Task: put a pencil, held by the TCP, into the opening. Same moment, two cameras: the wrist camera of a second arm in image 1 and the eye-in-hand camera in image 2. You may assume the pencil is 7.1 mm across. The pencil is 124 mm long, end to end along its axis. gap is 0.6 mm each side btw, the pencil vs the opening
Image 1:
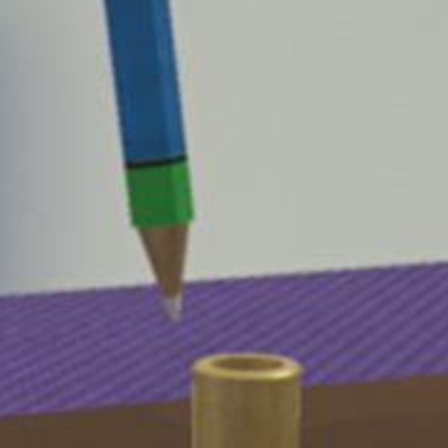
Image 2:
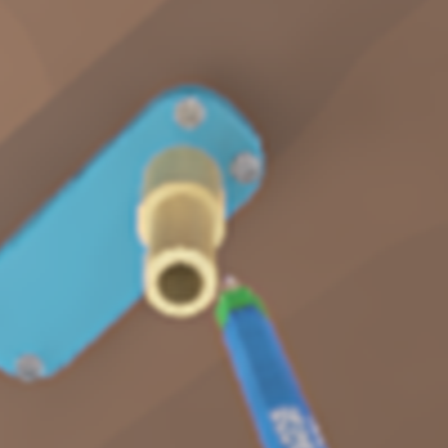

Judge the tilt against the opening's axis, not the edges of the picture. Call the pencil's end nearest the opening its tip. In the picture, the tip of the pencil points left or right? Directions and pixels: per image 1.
right
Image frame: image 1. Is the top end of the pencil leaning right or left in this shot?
Left.
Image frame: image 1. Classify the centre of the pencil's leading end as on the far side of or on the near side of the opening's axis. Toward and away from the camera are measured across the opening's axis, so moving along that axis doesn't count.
near side
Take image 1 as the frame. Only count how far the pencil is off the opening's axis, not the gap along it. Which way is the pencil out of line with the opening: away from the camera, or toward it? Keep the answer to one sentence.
It is out of line toward the camera.
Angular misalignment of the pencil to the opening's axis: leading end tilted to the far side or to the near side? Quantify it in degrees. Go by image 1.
2° to the near side
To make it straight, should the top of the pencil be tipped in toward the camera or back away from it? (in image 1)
It should be tipped 2 degrees in toward the camera.
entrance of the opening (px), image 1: (246,364)
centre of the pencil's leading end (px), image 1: (174,319)
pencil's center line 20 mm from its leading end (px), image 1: (153,139)
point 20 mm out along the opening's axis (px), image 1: (250,185)
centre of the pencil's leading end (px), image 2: (226,278)
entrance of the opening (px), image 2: (180,283)
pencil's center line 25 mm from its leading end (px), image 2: (254,347)
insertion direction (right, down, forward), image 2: [-0.03, -0.28, 0.96]
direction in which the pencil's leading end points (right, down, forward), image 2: [-0.16, -0.28, 0.95]
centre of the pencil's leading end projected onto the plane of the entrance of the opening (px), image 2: (225,265)
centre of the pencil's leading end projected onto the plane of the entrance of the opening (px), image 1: (174,365)
